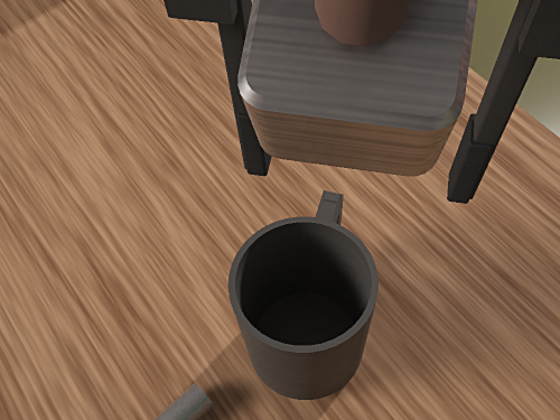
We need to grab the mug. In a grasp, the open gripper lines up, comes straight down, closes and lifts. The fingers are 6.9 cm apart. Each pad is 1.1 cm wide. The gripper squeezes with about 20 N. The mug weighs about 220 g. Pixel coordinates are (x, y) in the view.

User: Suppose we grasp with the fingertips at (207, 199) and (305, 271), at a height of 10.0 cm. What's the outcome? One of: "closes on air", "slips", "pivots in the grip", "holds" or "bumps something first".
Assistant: closes on air
